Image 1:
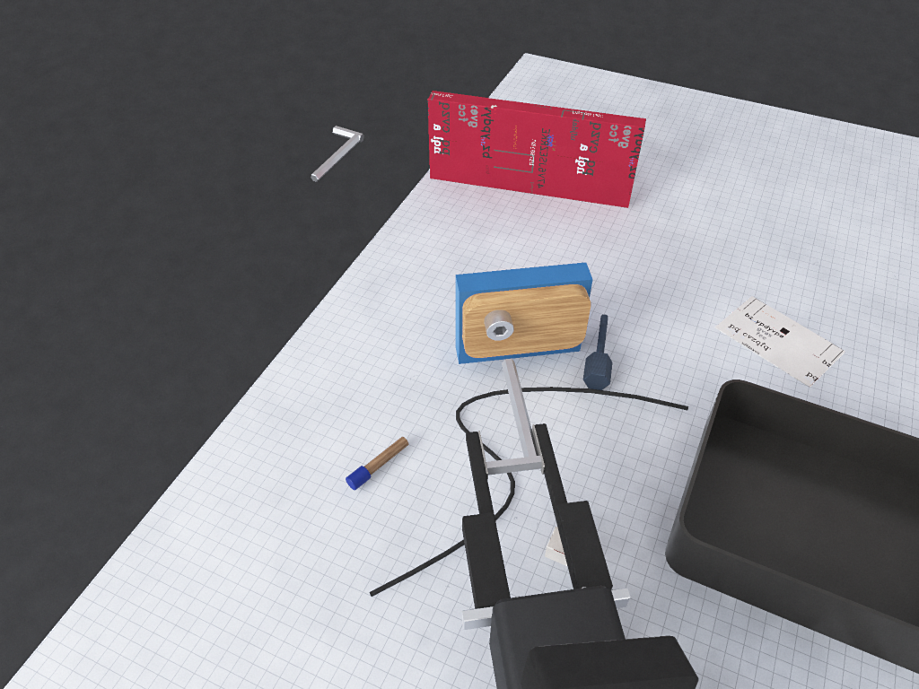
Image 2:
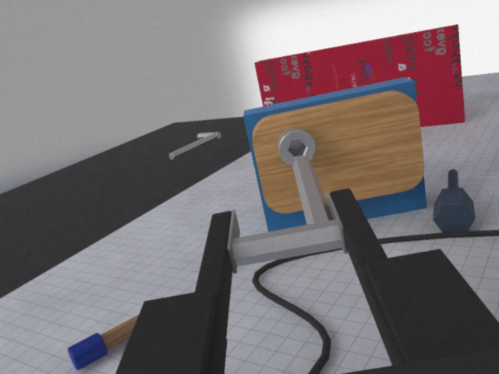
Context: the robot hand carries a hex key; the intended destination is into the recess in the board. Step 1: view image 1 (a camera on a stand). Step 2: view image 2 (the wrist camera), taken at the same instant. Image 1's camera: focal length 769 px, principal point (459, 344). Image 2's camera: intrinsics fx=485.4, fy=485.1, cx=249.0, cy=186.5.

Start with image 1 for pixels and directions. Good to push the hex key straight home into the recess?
Yes. It's lined up and straight, so push it straight in.
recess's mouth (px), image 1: (500, 331)
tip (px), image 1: (507, 362)
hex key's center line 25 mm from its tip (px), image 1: (514, 390)
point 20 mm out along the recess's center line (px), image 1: (505, 352)
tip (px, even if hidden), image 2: (301, 163)
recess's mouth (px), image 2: (297, 148)
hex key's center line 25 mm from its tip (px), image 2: (307, 180)
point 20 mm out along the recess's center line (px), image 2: (300, 158)
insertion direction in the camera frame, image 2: [0.02, -0.32, 0.95]
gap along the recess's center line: 29.1 mm
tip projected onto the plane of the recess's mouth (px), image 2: (297, 148)
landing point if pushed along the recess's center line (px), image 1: (500, 331)

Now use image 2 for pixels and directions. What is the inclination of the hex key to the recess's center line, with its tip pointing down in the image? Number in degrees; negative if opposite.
-0.1
